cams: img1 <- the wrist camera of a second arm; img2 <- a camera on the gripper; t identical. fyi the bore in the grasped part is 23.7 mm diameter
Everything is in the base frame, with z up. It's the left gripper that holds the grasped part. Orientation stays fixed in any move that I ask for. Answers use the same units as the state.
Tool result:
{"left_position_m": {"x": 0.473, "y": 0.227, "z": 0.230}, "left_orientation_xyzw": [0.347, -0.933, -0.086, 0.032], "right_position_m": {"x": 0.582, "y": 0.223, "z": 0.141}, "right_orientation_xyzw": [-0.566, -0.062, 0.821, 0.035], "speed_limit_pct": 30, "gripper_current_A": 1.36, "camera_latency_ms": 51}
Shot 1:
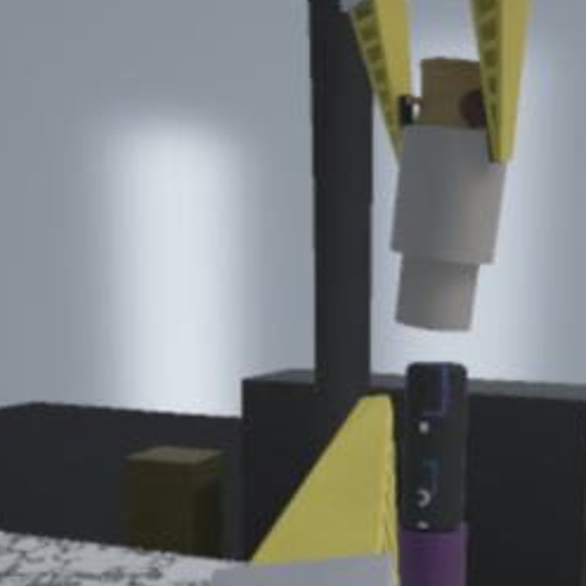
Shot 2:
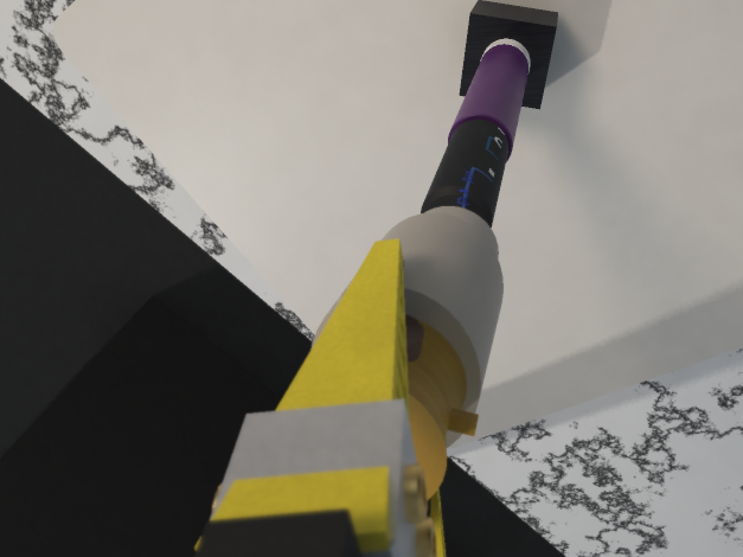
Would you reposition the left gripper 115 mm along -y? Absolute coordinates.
{"x": 0.473, "y": 0.112, "z": 0.230}

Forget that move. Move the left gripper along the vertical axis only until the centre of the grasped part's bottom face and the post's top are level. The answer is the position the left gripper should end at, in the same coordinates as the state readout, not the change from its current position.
{"x": 0.473, "y": 0.227, "z": 0.216}
